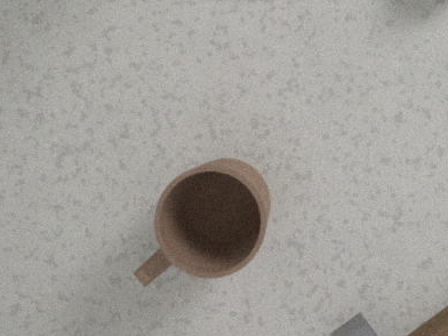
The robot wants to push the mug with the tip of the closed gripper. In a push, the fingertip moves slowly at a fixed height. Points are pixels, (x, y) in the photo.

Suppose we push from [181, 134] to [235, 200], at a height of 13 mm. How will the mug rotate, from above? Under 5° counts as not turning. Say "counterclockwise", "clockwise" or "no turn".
clockwise

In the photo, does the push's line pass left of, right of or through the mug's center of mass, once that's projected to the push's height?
Right of it

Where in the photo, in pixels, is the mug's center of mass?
[213, 215]
